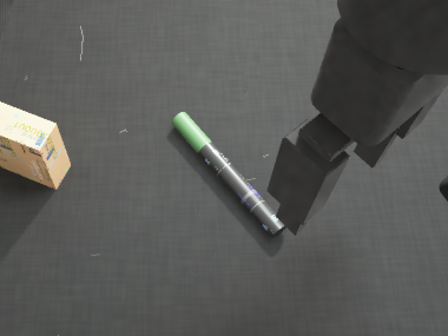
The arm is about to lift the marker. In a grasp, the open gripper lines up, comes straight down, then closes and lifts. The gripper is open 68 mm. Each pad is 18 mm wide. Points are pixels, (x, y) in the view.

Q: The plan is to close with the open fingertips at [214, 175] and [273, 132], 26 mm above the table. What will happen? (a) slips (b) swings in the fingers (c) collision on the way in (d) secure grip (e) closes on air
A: e
